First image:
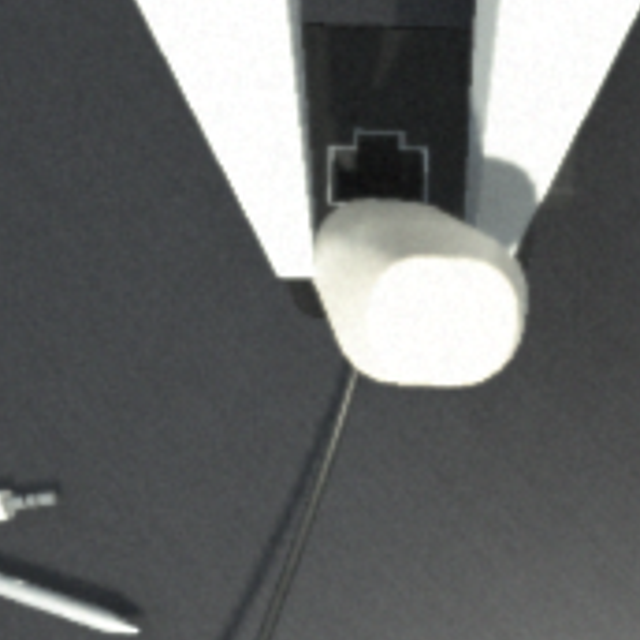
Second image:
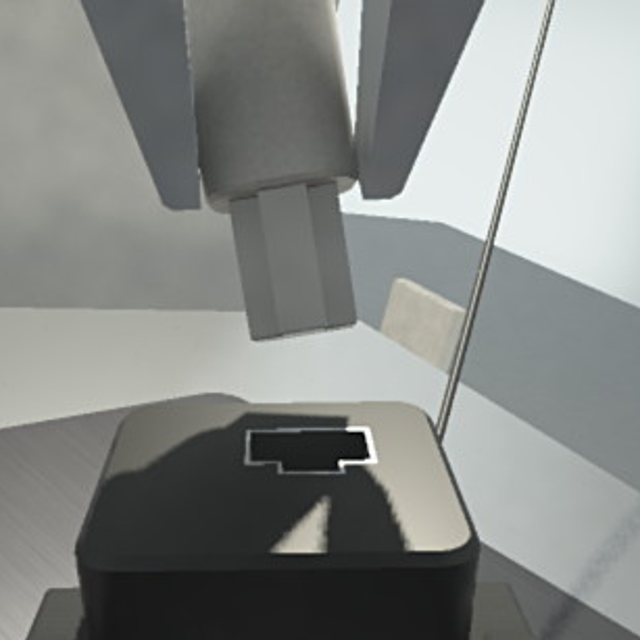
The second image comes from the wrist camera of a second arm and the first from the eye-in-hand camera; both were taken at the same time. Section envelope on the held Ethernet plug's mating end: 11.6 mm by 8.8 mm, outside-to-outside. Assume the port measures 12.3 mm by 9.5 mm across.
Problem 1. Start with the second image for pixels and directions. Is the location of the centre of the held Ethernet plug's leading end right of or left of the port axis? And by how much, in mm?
0.5 mm left
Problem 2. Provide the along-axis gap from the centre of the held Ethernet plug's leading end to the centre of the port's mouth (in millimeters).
8.1
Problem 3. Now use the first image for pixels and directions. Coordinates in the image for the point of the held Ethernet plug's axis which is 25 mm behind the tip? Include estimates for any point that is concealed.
(398, 273)
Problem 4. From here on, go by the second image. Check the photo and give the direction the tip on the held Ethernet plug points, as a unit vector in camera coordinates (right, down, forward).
[0.16, 0.98, 0.11]
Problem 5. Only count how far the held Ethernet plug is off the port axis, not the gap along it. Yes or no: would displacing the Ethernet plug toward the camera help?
Yes
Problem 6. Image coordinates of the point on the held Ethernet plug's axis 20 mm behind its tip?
(275, 149)
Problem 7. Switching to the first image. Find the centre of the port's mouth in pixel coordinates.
(377, 176)
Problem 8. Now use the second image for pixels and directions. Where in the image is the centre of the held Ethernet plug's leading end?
(304, 334)
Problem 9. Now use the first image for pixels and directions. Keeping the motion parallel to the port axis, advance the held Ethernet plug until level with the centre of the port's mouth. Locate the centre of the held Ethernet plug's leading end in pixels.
(375, 263)
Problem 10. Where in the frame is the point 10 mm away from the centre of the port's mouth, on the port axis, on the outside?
(376, 148)
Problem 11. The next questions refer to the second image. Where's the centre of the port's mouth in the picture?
(309, 445)
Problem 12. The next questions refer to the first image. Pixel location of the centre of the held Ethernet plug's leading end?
(373, 246)
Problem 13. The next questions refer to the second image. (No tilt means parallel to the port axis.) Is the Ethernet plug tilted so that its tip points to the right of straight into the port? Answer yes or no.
yes
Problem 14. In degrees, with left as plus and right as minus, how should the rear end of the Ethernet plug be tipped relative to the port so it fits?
-9.1°
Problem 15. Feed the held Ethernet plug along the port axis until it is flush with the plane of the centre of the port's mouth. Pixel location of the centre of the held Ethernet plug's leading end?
(304, 401)
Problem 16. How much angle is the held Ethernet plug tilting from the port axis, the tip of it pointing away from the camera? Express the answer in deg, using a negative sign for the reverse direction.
-21.9
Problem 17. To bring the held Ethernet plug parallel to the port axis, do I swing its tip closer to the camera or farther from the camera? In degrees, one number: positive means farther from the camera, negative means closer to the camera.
21.9
